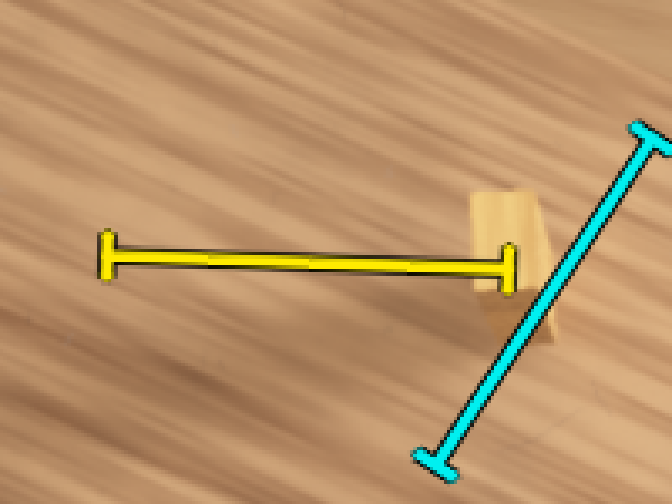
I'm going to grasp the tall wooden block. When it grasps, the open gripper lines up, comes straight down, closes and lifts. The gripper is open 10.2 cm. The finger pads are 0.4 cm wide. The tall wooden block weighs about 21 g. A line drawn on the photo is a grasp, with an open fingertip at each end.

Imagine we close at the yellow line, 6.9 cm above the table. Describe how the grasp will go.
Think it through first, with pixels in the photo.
Open fingertips: (107, 255) and (508, 269)
Way in: a finger hits the tall wooden block at (516, 245).
Answer: A finger hits the tall wooden block on the way in.
